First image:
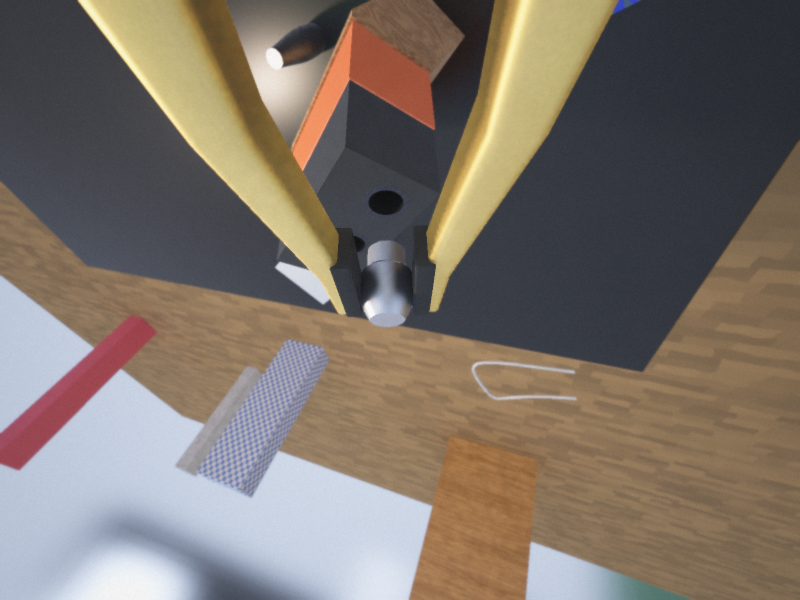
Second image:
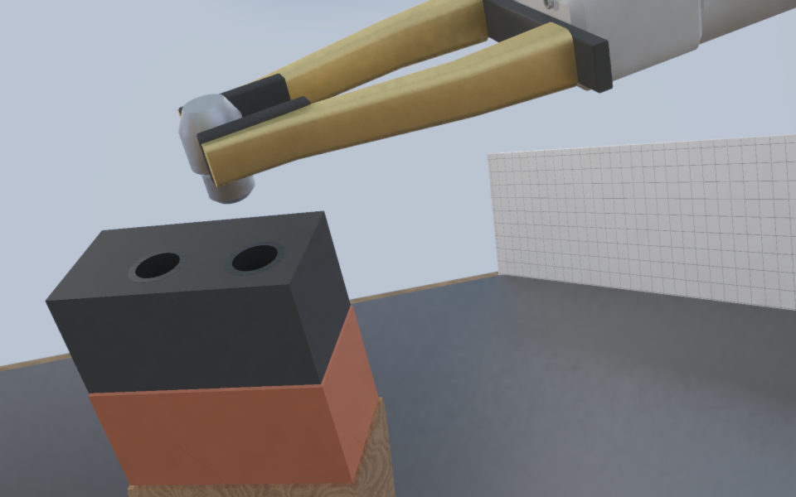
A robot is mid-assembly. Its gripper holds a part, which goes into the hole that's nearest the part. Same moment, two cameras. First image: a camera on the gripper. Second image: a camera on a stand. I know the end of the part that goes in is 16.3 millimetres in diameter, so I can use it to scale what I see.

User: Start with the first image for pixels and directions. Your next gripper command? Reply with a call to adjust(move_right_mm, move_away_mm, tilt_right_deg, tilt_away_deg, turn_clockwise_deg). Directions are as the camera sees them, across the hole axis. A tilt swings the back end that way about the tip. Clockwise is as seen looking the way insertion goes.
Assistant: adjust(0.0, 0.0, 0, 0, 0)
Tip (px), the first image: (386, 247)
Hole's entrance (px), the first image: (386, 203)
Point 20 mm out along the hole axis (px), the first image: (386, 237)
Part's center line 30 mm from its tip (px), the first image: (387, 309)
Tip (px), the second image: (234, 195)
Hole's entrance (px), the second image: (254, 258)
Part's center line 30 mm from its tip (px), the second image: (207, 115)
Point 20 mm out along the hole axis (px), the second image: (238, 209)
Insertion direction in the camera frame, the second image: [0.20, 0.84, 0.51]
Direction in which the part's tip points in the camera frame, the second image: [0.20, 0.84, 0.51]
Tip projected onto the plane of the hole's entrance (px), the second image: (254, 258)
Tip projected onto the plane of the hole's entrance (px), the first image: (386, 203)
